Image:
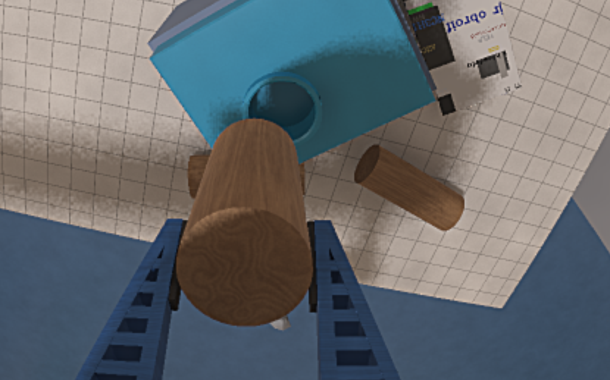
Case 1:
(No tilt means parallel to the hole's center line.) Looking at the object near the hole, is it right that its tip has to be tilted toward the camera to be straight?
Yes
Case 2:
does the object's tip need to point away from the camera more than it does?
no
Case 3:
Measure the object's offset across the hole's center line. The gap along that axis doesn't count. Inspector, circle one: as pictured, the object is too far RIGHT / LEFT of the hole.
Left
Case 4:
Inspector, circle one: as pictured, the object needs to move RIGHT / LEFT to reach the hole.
Right
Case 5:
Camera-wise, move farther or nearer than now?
Farther
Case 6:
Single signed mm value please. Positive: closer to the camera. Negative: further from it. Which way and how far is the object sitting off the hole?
13.1
